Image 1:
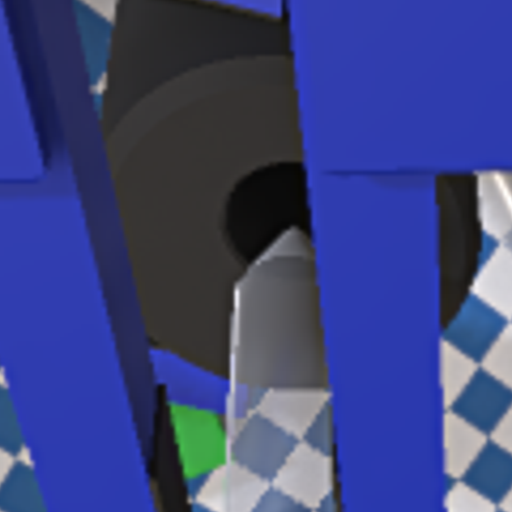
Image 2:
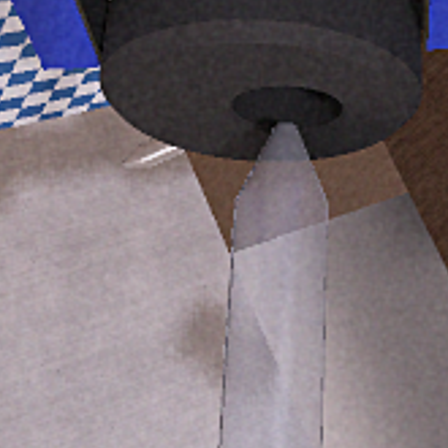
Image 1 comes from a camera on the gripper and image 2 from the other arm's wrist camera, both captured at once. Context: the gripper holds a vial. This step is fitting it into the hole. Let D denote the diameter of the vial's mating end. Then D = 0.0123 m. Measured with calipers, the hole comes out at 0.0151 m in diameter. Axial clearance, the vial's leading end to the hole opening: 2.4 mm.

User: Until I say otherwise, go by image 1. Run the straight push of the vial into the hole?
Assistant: Yes. It's lined up and straight, so slide it straight in.
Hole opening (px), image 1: [294, 226]
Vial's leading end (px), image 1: [294, 240]
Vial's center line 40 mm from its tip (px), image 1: [290, 499]
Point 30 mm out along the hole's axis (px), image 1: [292, 410]
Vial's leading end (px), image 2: [285, 127]
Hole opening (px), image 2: [287, 111]
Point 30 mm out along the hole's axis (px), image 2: [276, 332]
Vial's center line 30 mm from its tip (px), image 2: [274, 352]
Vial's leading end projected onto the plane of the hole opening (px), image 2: [286, 111]
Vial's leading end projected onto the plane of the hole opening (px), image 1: [294, 227]
